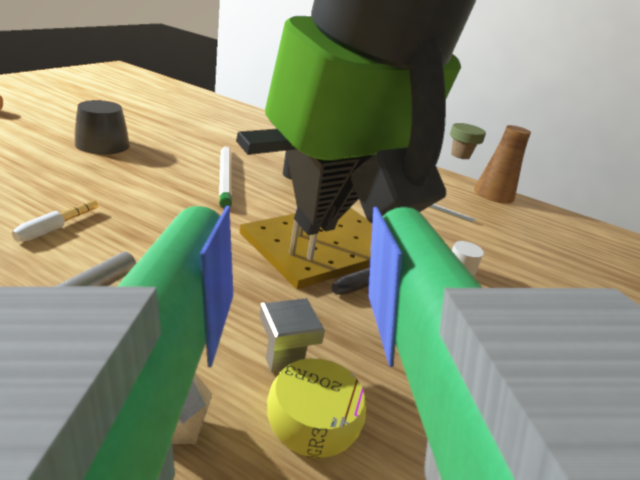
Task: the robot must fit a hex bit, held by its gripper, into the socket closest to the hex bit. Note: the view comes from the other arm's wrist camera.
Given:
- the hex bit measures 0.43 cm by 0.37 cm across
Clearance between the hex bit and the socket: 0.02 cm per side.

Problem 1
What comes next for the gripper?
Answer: It's lined up and straight, so guide it straight in.
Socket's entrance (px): (307,268)
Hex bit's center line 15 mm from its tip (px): (313,238)
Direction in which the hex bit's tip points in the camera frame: [-0.16, 0.85, 0.51]
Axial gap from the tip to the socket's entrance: 7.5 mm
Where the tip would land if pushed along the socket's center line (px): (307,268)
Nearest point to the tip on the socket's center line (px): (309,258)
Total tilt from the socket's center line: 0.0°
